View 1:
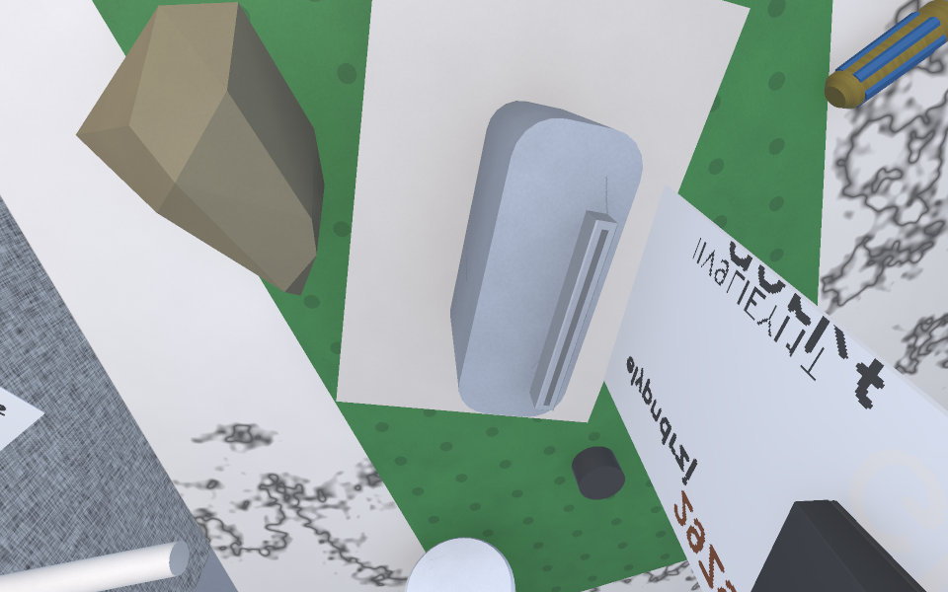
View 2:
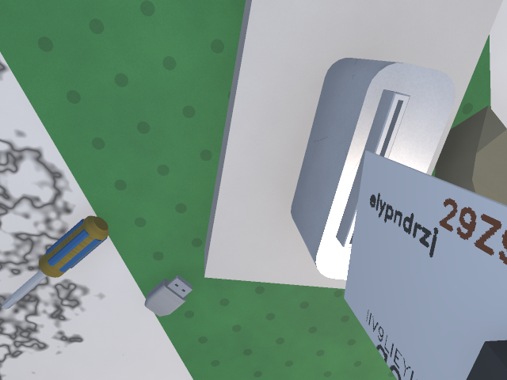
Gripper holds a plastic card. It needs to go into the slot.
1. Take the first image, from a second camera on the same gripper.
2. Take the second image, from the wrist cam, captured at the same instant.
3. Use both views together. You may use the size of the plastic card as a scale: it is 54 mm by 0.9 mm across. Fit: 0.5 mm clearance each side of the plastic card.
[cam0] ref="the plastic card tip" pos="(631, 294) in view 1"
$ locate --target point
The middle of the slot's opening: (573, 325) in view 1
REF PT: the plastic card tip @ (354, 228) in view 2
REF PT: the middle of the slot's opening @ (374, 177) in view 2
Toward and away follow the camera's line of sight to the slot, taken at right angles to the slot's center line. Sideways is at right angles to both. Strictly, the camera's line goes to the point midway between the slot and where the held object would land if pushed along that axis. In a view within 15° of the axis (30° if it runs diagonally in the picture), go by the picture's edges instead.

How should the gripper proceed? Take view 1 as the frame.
Swing the plastic card's rear end 4° right and 5° closer to the camera, pivoting on its tip. Roll it 7° clockwise, as seen from its rear end. Shift the plastic card 16 mm left and 6 mm farther from the camera. Then guide it straight in.
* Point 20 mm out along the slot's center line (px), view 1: (598, 370)
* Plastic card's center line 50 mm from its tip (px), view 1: (756, 478)
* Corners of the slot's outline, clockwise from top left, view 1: (601, 231), (608, 232), (549, 404), (543, 403)
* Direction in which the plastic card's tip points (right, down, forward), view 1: [-0.10, -0.55, 0.83]
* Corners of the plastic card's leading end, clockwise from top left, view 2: (364, 154), (367, 154), (346, 294), (344, 294)
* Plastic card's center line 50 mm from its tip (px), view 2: (456, 325)
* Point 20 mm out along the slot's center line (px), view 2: (403, 201)
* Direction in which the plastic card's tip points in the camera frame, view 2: [-0.13, -0.29, 0.95]
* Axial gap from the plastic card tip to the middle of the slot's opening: 10 mm
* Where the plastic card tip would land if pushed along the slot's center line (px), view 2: (343, 215)
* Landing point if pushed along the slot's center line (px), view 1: (615, 276)

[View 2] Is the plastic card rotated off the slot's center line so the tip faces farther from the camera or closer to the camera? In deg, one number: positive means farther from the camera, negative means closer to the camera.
4

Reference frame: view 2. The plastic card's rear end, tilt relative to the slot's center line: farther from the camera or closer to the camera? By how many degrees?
Closer, 4°
